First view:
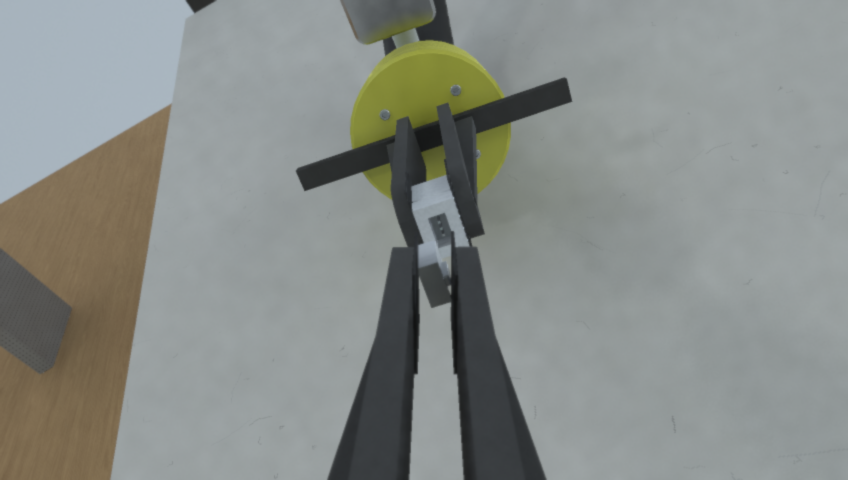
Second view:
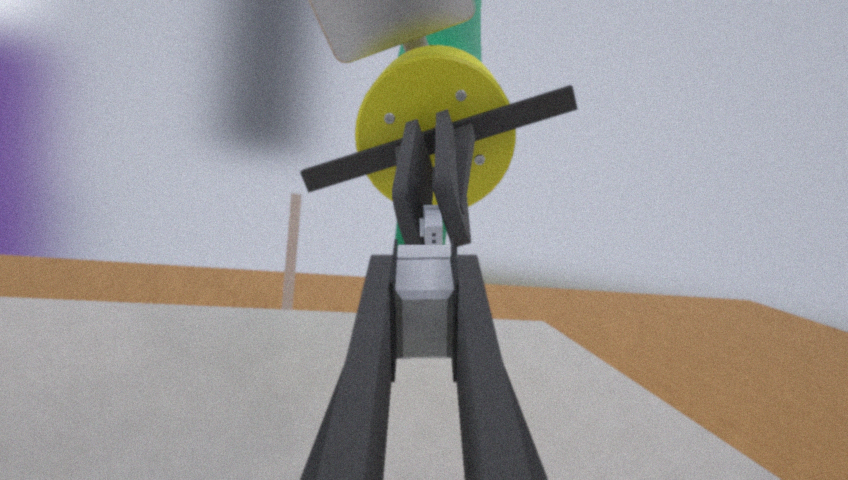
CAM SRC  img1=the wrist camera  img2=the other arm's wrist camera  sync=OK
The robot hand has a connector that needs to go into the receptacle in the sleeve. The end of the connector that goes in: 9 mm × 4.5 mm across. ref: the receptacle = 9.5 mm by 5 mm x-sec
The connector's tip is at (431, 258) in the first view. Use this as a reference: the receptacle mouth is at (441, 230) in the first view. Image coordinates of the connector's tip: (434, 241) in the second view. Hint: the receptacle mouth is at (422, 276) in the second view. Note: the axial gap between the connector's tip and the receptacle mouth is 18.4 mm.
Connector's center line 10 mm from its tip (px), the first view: (433, 276)
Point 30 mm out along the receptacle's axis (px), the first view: (449, 279)
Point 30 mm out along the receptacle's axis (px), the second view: (421, 230)
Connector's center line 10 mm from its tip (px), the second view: (432, 228)
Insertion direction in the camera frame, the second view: [0.02, 0.38, -0.92]
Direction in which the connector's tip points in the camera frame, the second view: [0.02, 0.38, -0.92]
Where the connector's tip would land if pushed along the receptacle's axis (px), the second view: (436, 271)
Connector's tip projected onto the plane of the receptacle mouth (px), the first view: (428, 230)
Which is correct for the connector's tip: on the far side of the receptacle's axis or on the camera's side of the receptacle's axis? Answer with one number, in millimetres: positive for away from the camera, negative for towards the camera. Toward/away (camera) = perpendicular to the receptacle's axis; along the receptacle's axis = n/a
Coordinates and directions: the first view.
-0.5
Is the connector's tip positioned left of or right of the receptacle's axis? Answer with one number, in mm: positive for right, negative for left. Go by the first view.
-3.5
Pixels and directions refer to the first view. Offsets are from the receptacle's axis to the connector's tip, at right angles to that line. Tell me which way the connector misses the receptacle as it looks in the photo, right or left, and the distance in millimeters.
Left, 3.5 millimeters
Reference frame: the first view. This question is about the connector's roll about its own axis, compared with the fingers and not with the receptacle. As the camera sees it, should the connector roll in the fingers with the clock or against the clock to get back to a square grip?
with the clock
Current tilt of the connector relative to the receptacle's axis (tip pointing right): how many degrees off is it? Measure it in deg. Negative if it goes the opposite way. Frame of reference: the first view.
-0.2
